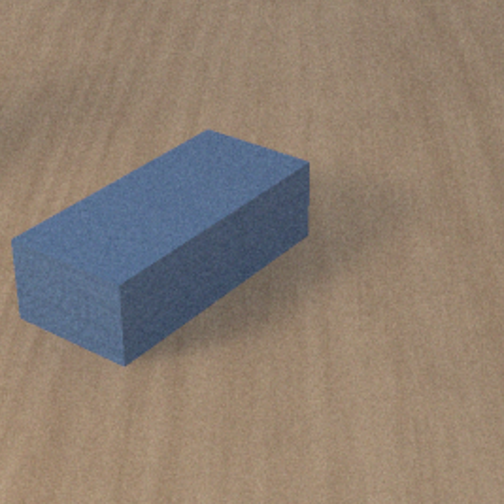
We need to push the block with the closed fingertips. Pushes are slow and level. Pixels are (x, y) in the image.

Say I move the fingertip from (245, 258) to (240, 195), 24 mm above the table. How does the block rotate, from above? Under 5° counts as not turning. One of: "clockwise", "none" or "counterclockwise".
counterclockwise
